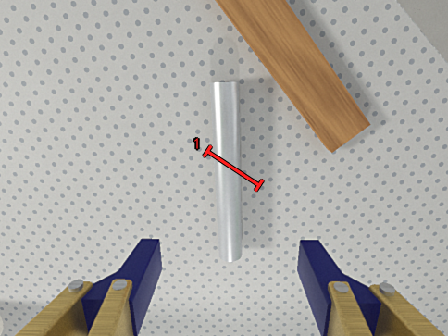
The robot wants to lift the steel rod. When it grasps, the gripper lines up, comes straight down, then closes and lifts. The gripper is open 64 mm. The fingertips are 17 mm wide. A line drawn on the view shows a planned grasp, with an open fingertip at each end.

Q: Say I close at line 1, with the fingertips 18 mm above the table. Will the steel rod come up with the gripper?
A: No.
